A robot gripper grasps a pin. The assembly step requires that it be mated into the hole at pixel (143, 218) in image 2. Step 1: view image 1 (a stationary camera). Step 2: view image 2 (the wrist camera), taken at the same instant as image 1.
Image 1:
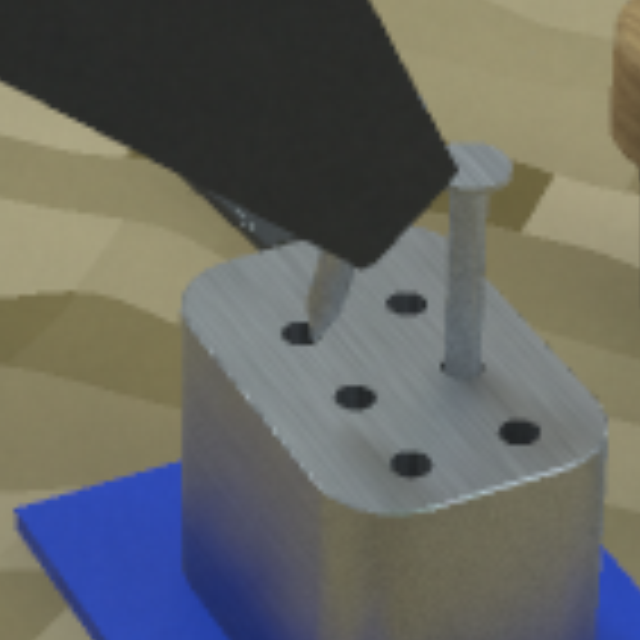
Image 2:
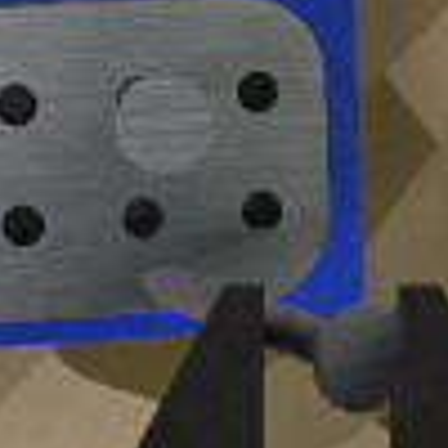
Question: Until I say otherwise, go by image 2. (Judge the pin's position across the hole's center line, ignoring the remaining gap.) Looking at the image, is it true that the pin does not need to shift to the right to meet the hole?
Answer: No

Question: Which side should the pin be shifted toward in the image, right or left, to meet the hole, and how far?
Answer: Right, 1.0 mm

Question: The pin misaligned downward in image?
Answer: Yes

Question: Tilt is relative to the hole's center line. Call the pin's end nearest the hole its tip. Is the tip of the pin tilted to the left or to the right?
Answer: The tip is tilted to the left.

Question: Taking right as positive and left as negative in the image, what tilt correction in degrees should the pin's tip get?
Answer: 21.0°
